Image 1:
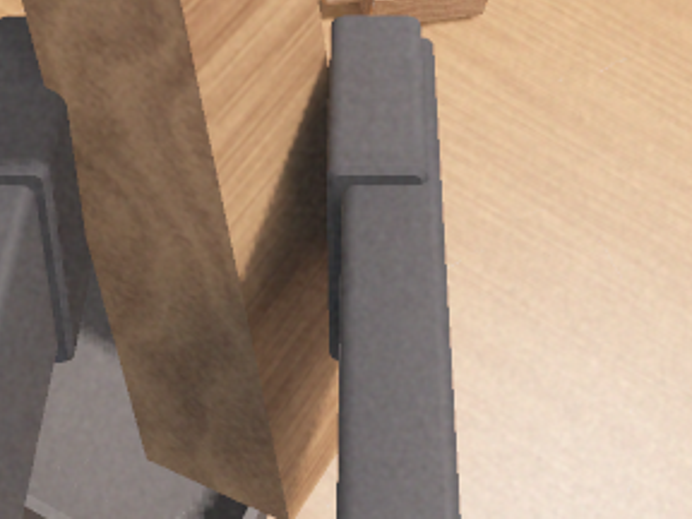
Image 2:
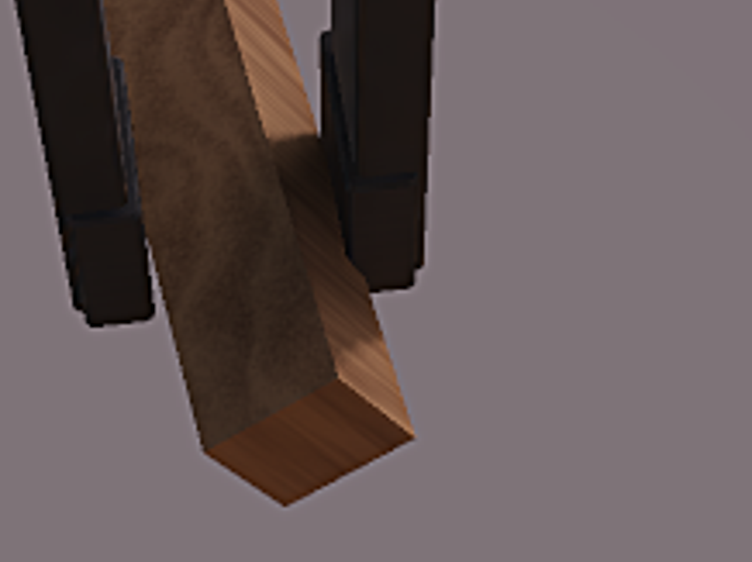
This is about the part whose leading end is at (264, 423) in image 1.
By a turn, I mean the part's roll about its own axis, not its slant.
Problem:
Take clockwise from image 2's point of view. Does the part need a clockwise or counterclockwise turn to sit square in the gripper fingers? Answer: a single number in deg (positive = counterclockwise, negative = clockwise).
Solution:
-30
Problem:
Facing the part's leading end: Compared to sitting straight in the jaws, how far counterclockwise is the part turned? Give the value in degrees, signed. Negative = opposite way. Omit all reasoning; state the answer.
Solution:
+30
